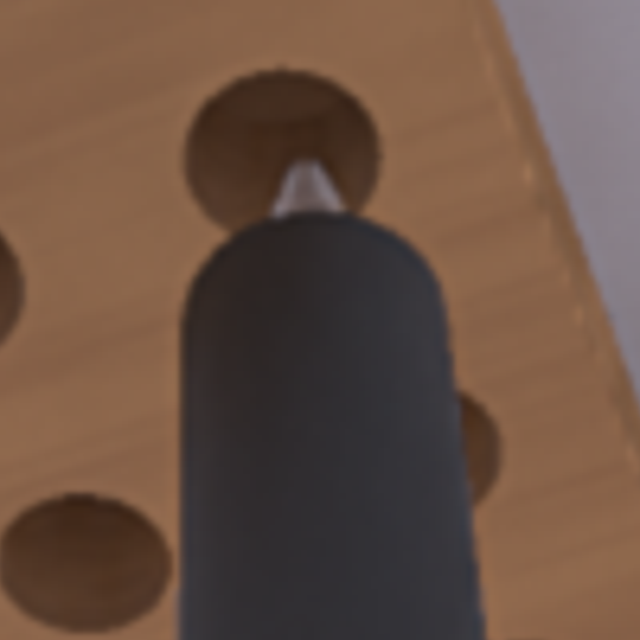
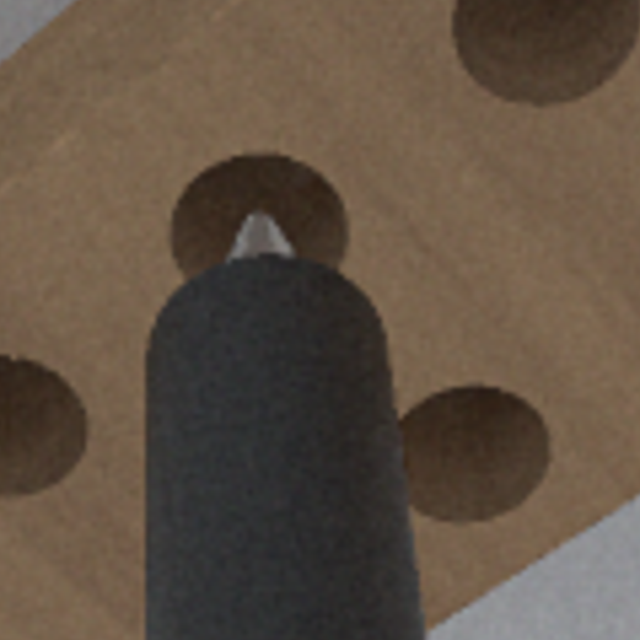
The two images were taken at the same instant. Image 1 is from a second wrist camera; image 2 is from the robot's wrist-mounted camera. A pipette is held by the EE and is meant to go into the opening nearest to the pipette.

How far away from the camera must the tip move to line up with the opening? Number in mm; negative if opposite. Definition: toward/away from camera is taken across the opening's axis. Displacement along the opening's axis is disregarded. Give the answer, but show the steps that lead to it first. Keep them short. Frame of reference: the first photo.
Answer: The first photo: tip at (306, 176), opening at (282, 160)
The second photo: tip at (259, 224), opening at (259, 235)
Let g be the gap along the axis, d the offset away from the first photo's camera, and s the offset to the right in the first photo
s ≈ 1.4 mm
In the first photo it looks 1.0 mm out along the axis: 0.49 g + 0.87 d - 0.01 s = 1.0
In the second photo it looks -0.7 mm out along the axis: 0.5 g - 0.28 d - 0.82 s = -0.7
Solving: g = 1.2 mm, d = 0.5 mm
Answer: -0.5
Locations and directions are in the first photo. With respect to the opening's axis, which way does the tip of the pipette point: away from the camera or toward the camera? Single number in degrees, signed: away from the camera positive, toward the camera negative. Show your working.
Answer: Tip at (306, 176)
30 mm back along its center line: (321, 457)
If it were straight, that would be at (324, 456)
The difference has a component of 0.9 px away from the camera
At about 15.02 px/mm, that's 0.9 / 15.02 = 0.1 mm
Its tail end leans asin(0.1 / 30) = 0° that way
Answer: 0
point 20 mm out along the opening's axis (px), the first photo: (291, 336)
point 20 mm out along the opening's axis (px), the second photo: (268, 394)
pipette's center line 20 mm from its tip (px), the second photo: (269, 386)
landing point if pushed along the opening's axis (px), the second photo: (258, 215)
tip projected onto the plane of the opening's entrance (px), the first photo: (305, 166)
